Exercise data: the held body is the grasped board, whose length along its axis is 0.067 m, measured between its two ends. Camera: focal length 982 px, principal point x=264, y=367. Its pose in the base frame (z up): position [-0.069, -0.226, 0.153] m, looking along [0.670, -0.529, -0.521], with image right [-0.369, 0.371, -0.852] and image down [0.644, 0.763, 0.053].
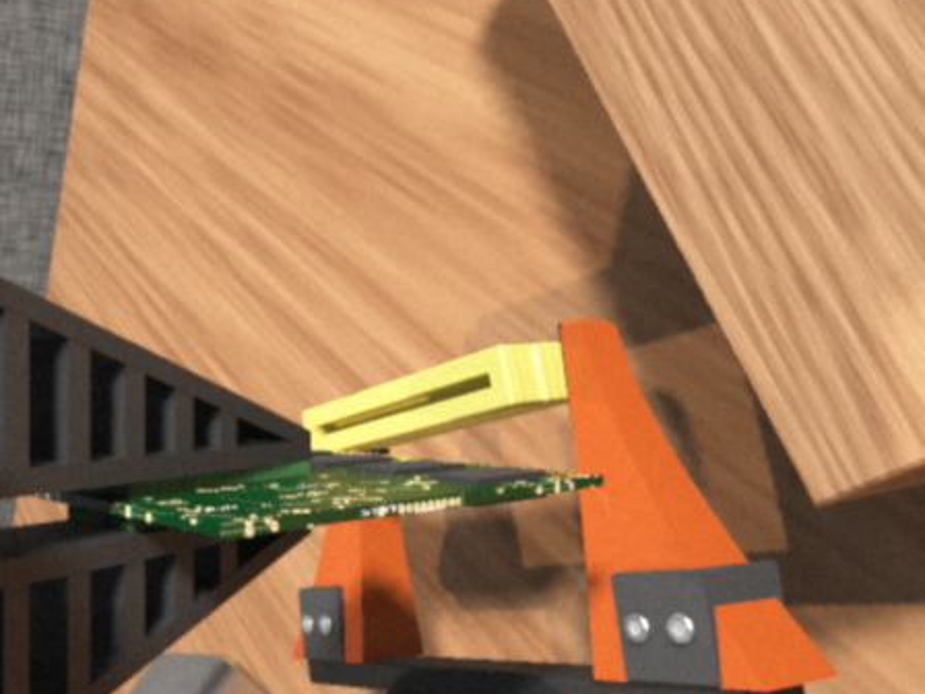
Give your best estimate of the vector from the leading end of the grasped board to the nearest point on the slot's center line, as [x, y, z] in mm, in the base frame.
[21.1, -26.5, -0.4]
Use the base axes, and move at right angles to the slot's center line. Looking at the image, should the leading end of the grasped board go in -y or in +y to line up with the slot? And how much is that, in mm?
-y, 26.5 mm
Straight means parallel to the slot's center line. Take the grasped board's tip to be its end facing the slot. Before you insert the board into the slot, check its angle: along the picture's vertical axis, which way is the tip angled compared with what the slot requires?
Down
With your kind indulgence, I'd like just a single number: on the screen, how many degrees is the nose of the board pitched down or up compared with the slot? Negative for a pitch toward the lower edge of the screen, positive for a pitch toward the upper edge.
-2°
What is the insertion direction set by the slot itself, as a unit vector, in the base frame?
[-0.01, 0.00, -1.00]
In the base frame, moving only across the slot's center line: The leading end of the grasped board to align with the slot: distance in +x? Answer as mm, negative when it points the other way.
21.1
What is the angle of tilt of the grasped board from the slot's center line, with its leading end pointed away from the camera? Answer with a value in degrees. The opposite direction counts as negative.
9
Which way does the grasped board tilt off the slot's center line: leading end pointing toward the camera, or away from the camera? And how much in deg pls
Away, 9°
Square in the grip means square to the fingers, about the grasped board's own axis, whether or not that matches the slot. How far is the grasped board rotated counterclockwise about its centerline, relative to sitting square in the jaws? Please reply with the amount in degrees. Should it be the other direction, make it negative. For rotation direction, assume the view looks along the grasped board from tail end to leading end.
0
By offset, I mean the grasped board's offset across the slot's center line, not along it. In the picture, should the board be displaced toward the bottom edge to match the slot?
No
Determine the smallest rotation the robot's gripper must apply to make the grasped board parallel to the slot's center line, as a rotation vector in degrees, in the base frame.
[3, 9, 0]
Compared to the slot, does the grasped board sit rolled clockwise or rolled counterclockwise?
Clockwise
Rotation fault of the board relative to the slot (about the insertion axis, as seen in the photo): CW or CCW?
CW
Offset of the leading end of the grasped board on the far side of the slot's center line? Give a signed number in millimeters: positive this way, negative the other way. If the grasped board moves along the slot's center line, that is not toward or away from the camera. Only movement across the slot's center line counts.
-32.1
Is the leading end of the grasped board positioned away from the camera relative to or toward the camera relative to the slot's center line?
Toward
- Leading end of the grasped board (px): x=446, y=464
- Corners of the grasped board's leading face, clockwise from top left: x=330, y=449, x=599, y=474, x=599, y=485, x=330, y=457
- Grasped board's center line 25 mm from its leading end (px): x=335, y=475
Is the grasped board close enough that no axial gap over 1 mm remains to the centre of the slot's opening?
No
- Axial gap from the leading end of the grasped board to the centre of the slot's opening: 15.1 mm
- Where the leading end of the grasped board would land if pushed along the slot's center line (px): x=514, y=455
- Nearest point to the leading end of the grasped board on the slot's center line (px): x=328, y=415
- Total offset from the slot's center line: 33.9 mm
